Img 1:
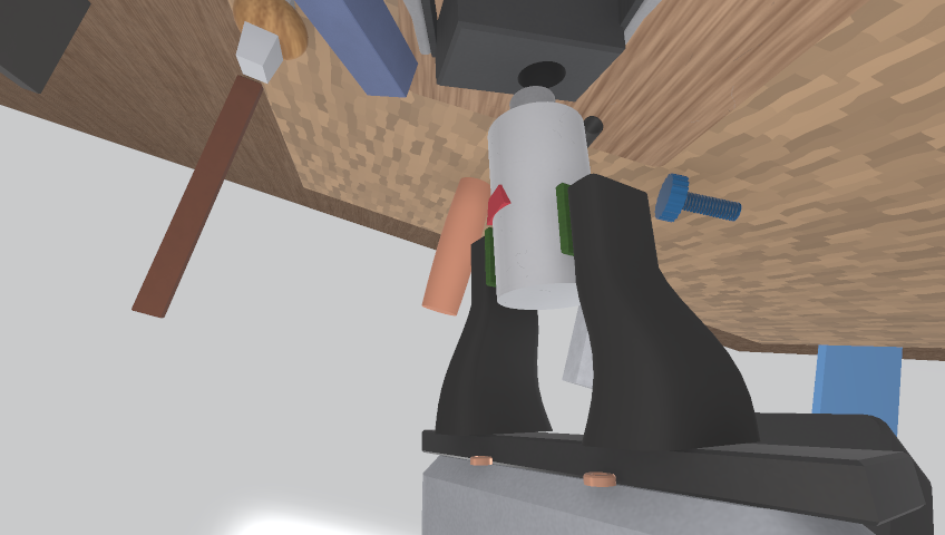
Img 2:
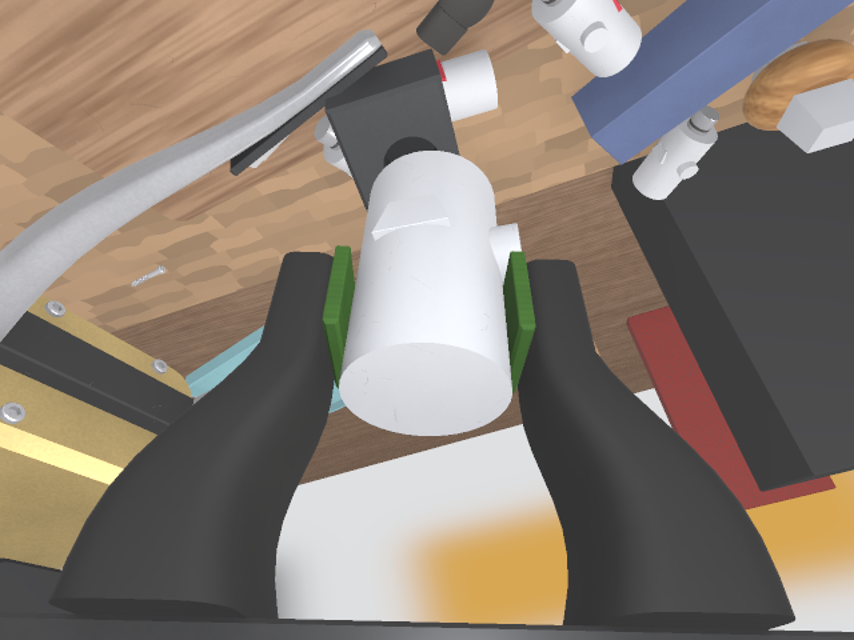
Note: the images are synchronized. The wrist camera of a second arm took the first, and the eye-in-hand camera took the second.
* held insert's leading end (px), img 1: (532, 101)
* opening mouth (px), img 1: (541, 76)
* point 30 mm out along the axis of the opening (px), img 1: (550, 188)
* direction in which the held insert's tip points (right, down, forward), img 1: [-0.04, -0.95, 0.31]
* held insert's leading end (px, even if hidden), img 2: (433, 176)
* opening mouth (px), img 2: (412, 164)
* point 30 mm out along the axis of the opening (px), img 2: (426, 248)
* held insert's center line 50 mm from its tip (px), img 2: (426, 377)
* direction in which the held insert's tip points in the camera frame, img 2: [0.03, -0.76, 0.65]
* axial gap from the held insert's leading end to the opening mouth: 4.9 mm
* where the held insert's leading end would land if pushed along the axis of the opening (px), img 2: (430, 165)
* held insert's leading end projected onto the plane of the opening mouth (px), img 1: (530, 83)

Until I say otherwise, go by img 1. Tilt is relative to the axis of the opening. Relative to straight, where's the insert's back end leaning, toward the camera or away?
It's leaning toward the camera.

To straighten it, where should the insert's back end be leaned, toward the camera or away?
It should be leaned away from the camera.

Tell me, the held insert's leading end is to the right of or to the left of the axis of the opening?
left

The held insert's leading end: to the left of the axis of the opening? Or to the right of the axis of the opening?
left

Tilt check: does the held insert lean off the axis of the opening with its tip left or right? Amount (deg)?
left, 1°
